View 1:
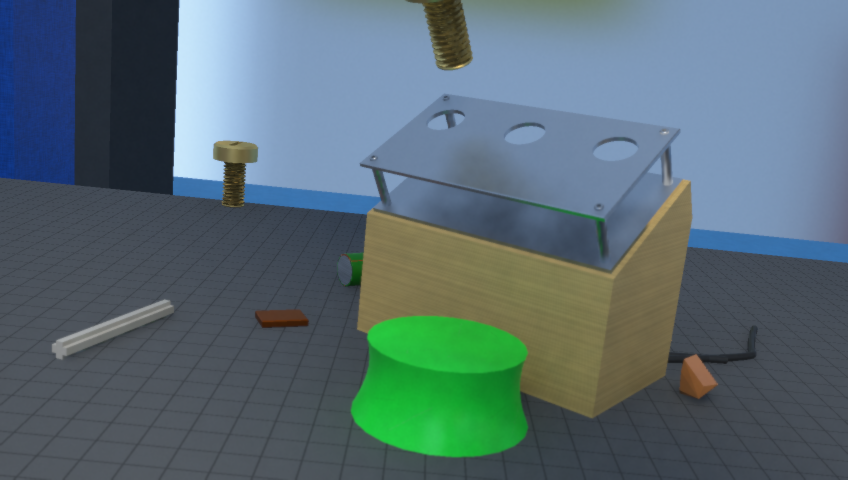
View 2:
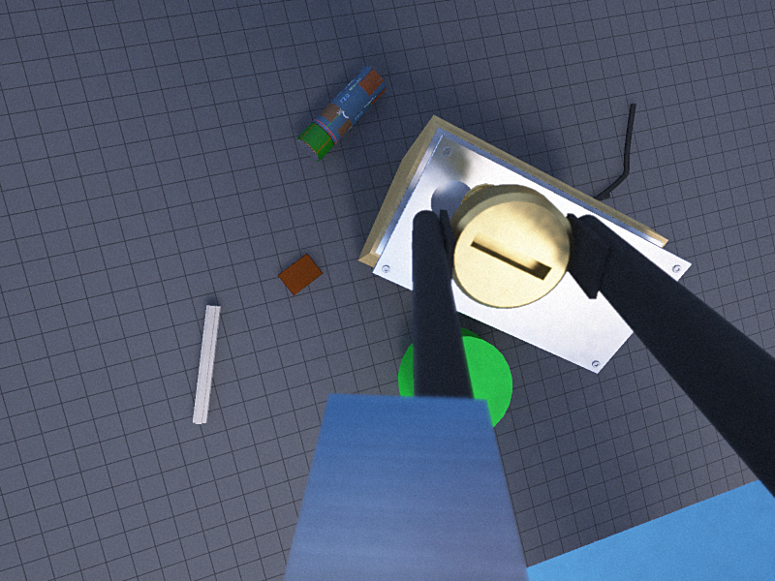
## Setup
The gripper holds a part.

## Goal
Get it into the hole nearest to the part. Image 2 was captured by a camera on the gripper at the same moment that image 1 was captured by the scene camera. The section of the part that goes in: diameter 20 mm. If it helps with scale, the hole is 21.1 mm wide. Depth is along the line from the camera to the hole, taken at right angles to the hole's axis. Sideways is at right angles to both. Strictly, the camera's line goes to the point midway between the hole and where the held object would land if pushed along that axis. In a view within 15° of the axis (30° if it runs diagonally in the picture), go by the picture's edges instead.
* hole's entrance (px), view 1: (445, 119)
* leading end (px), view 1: (454, 62)
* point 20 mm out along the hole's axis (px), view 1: (437, 86)
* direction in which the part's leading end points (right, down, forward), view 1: [0.21, 0.79, 0.57]
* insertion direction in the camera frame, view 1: [0.21, 0.79, 0.57]
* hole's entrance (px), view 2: (452, 202)
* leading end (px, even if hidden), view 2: (484, 206)
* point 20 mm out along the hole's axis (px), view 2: (456, 215)
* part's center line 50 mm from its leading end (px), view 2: (508, 251)
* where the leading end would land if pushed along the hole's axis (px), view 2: (474, 189)
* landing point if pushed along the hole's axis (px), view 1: (465, 111)
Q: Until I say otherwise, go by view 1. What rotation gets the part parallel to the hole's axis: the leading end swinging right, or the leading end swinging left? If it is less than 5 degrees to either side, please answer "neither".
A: neither
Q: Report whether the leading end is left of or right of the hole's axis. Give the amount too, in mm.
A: right, 11.2 mm
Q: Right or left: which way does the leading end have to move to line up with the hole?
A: left
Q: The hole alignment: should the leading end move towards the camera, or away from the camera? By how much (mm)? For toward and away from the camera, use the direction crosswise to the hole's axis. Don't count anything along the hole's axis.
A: towards, 3.6 mm
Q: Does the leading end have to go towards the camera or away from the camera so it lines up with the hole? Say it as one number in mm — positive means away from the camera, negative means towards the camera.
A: -3.6
